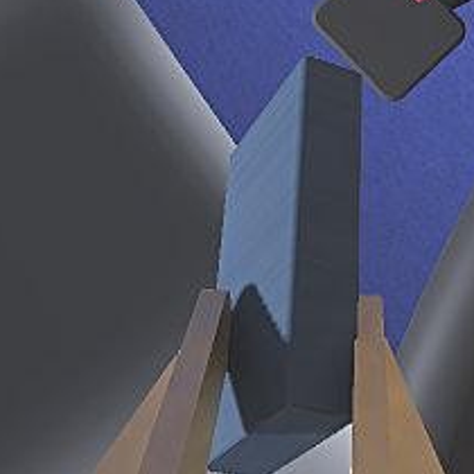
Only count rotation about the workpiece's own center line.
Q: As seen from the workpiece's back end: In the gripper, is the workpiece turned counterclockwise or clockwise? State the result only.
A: clockwise

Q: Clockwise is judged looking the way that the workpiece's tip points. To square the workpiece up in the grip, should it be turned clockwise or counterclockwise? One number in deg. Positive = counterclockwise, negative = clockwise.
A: 26
